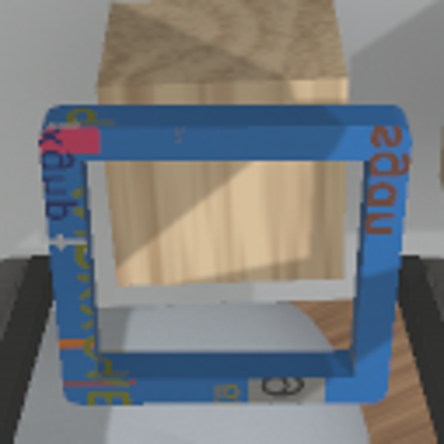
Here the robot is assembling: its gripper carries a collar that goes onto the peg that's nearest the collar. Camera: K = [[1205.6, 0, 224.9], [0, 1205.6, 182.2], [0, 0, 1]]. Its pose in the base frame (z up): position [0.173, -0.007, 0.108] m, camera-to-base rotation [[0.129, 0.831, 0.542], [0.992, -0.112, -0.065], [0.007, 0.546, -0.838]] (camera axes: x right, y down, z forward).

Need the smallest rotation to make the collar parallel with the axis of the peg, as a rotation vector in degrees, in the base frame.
[0, 0, 0]
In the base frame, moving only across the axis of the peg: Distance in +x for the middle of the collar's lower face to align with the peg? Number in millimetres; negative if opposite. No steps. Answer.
-5
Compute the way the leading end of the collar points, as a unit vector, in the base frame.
[0.00, 0.00, -1.00]
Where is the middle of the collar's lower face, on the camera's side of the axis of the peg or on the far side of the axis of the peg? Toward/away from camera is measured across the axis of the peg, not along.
Far side
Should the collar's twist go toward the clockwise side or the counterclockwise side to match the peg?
counterclockwise
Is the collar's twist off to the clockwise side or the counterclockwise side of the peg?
clockwise
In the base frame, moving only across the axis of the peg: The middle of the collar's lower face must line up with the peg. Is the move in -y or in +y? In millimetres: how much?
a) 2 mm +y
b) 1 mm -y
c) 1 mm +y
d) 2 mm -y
c
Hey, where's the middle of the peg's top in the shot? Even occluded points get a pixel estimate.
(226, 188)
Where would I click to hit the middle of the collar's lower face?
(225, 250)
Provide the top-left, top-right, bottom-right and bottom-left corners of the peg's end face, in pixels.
(96, 87), (348, 78), (343, 278), (117, 286)
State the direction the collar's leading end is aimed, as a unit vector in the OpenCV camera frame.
[-0.01, -0.55, 0.84]
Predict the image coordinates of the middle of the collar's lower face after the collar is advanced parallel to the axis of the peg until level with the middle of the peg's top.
(225, 229)
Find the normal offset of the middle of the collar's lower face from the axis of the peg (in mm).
5
